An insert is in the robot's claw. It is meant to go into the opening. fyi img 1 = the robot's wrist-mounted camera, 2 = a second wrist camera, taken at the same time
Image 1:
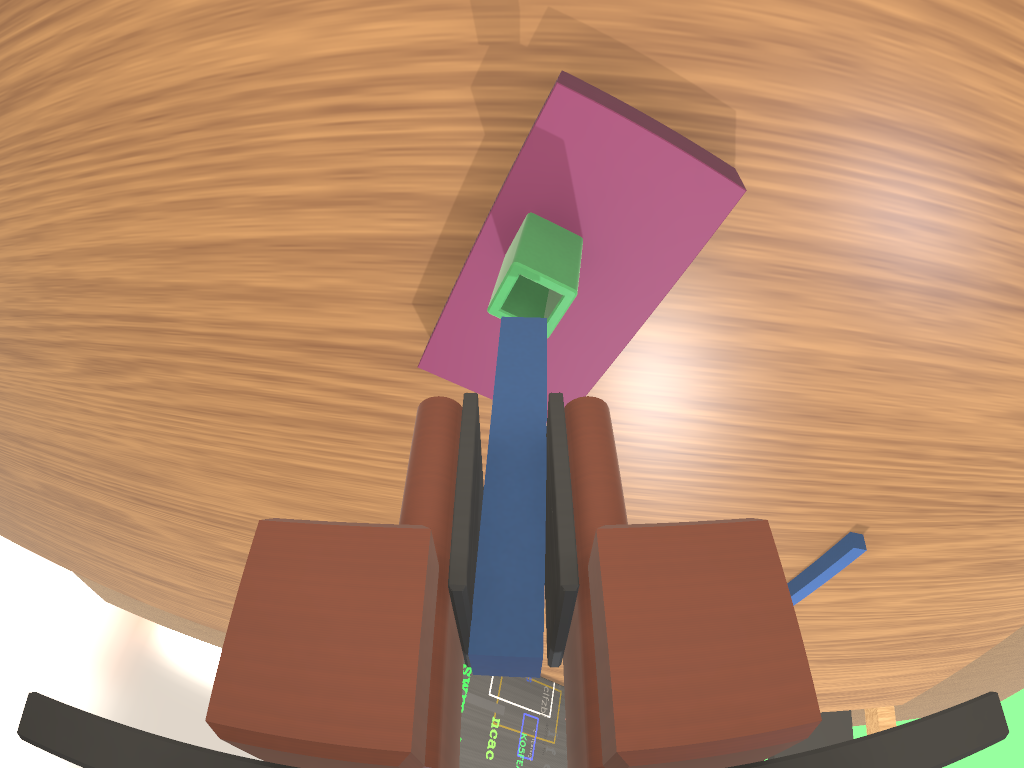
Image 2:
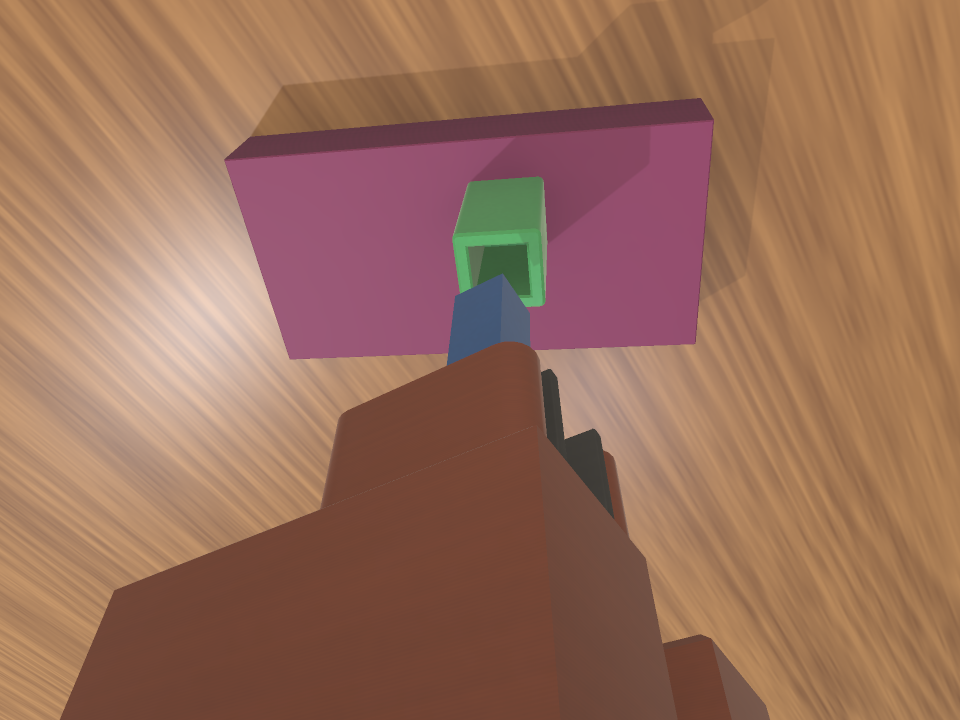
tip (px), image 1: (523, 335)
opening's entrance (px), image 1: (530, 303)
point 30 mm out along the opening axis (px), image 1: (503, 426)
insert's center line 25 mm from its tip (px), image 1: (517, 451)
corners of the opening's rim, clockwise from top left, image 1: (519, 275), (562, 296), (541, 329), (500, 309)
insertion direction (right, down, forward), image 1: [0.15, -0.68, 0.71]
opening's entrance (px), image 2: (499, 272)
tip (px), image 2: (492, 304)
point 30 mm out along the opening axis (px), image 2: (480, 401)
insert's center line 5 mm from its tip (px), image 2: (491, 327)
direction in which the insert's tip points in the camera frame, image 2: [0.04, -0.66, 0.75]
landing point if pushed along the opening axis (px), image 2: (497, 273)
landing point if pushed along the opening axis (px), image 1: (530, 304)

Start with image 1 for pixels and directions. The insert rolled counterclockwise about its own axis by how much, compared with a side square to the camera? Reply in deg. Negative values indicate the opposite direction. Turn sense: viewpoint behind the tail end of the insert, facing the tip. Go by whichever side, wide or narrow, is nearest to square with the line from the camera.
+2

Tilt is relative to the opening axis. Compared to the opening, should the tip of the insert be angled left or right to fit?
Right.

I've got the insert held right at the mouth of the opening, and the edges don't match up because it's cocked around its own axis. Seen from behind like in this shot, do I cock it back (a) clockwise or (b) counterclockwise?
a

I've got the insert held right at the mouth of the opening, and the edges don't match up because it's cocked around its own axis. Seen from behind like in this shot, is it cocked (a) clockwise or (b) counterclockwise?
b

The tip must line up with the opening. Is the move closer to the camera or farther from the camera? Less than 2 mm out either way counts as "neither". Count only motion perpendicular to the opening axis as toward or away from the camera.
neither

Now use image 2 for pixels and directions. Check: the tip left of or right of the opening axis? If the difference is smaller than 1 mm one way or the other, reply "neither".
neither
